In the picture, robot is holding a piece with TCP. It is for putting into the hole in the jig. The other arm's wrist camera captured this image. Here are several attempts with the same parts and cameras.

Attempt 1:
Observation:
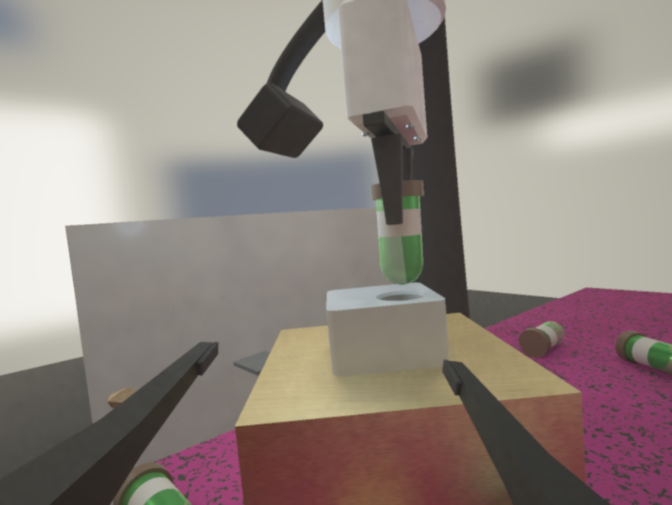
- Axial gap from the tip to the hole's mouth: 7.7 mm

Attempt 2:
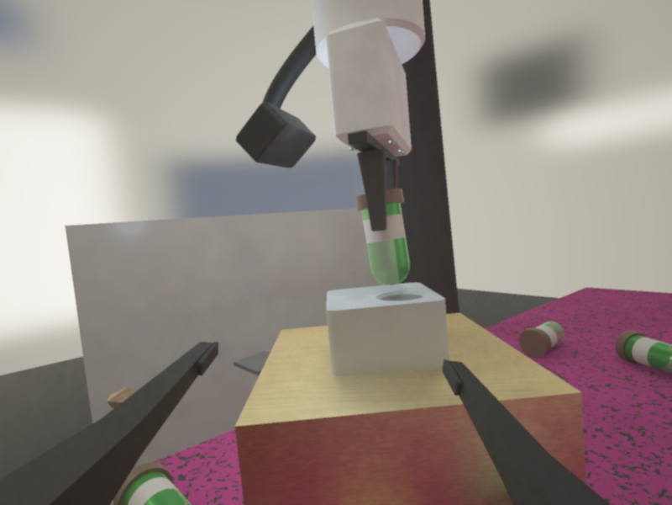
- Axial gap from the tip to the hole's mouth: 4.6 mm

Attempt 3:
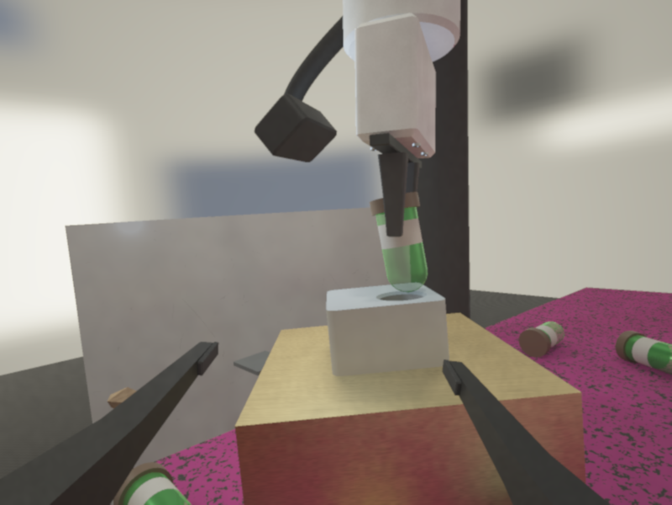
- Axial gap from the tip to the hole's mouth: 0.4 mm

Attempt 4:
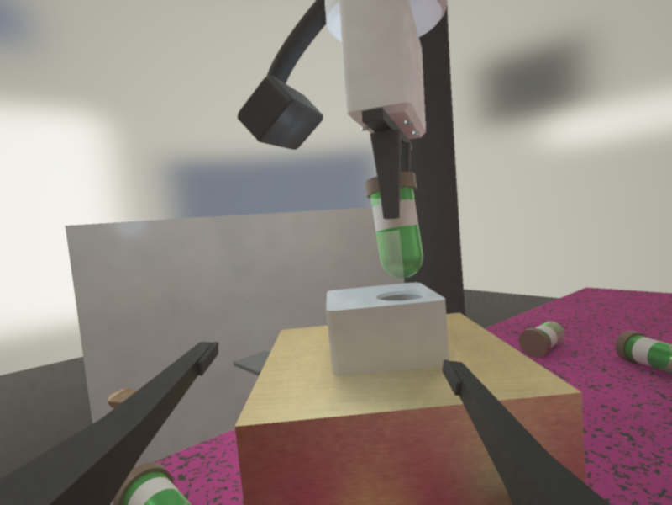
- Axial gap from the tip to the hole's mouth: 12.0 mm

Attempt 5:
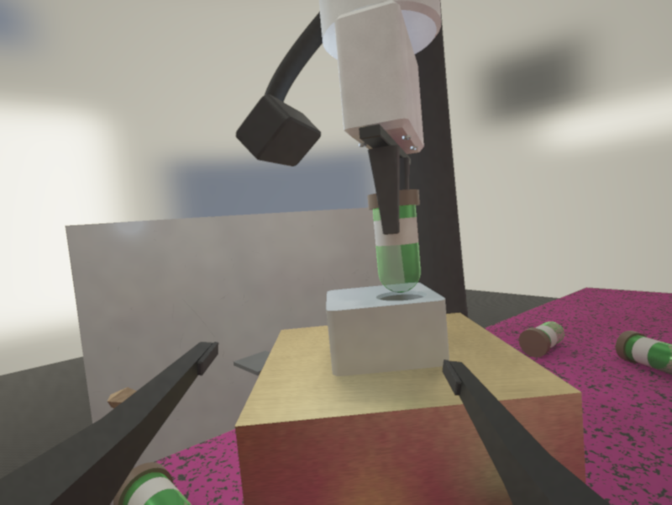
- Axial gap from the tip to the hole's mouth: 2.3 mm

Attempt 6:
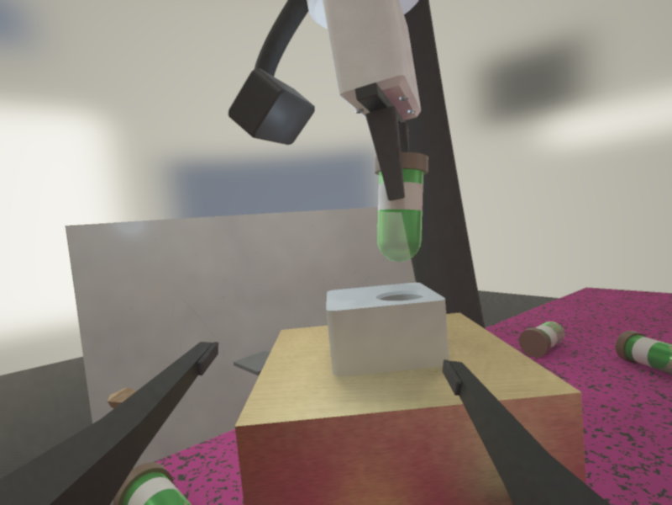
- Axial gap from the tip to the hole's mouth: 23.0 mm
